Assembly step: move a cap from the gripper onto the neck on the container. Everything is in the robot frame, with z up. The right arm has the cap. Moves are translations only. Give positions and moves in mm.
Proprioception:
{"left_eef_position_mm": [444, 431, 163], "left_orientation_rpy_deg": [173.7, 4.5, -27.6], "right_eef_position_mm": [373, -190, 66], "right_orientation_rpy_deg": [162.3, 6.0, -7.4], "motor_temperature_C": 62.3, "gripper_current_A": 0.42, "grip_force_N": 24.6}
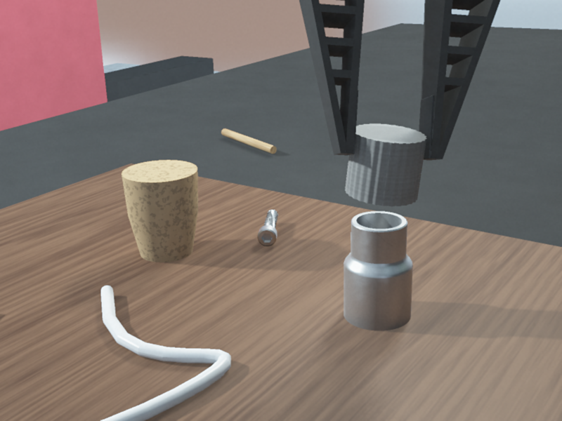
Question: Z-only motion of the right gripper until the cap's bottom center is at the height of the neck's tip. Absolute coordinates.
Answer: [373, -190, 54]
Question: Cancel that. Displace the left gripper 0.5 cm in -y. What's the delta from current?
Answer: [0, -5, 0]
